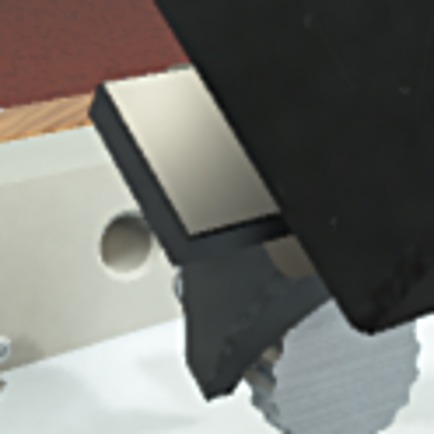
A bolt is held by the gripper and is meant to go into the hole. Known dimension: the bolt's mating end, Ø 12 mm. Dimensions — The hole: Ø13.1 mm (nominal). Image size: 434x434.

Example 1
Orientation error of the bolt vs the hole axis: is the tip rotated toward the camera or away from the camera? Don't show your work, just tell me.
Away
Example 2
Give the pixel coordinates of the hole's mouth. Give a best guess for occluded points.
(129, 245)
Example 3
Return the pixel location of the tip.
(198, 281)
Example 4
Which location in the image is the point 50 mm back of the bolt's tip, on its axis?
(334, 362)
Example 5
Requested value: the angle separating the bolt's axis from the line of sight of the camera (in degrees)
31 deg
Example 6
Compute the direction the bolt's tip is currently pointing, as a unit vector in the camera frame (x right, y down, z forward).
[-0.49, -0.28, 0.82]
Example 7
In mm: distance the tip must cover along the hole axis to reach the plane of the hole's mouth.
27.5 mm
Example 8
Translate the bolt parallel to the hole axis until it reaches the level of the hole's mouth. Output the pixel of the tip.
(130, 249)
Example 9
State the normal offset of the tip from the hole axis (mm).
1.0 mm
